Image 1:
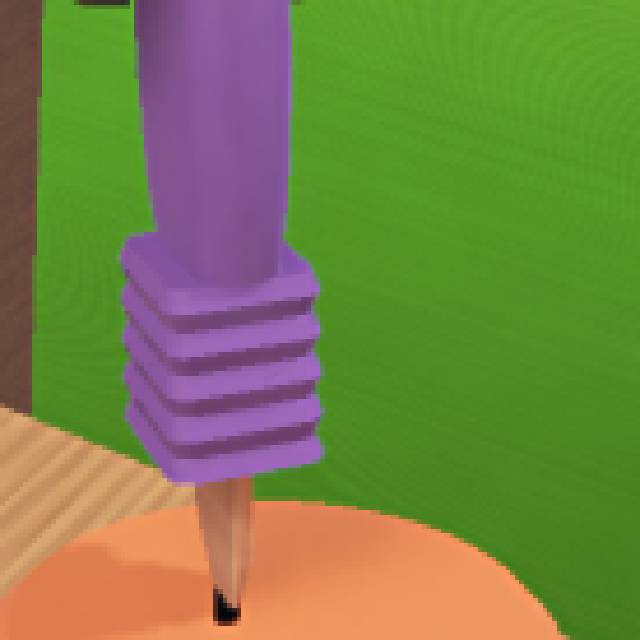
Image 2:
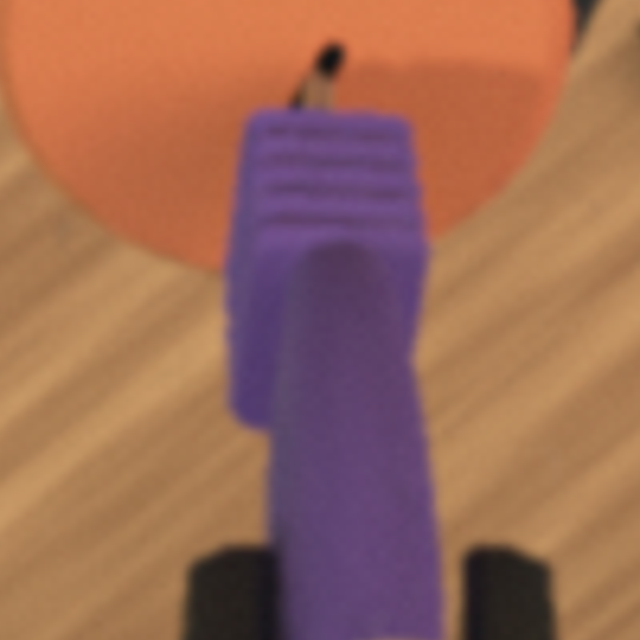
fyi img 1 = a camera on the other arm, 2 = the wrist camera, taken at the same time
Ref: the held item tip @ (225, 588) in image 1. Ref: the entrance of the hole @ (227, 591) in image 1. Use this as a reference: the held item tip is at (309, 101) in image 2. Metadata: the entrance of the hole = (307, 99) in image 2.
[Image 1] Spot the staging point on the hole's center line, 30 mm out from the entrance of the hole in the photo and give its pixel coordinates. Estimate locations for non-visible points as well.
(246, 152)
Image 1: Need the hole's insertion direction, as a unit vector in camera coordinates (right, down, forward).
[-0.05, 1.00, 0.08]
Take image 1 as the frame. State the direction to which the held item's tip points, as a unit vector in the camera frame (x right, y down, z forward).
[0.02, 0.99, 0.12]
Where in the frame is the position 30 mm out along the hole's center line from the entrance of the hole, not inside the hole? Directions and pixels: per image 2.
(292, 424)
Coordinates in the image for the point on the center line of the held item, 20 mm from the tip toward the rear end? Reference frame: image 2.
(326, 304)
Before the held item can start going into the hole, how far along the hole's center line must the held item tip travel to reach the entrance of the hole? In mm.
0 mm
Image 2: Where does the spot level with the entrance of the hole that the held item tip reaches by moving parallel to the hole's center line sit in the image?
(309, 99)
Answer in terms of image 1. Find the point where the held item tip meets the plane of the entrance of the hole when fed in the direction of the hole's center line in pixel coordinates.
(225, 591)
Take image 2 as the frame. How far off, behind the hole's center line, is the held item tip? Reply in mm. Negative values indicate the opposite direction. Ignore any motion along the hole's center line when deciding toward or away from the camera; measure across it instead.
0
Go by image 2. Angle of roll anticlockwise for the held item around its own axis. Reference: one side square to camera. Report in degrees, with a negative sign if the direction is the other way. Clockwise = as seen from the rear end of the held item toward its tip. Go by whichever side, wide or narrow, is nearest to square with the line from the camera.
-11
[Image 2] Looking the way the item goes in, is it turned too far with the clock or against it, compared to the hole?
Against it
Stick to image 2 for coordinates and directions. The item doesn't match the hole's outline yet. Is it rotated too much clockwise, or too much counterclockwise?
It's rotated too much counterclockwise.
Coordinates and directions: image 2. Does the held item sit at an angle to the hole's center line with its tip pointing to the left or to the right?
Left
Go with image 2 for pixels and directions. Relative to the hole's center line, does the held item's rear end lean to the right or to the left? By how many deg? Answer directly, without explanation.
Right, 4°
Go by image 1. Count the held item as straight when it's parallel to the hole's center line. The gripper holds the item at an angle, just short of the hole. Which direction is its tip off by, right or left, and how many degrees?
Right, 4 degrees
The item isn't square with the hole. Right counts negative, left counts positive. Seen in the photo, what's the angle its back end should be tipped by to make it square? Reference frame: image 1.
-4°
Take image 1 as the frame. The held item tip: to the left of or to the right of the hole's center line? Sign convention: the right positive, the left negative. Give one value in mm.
0
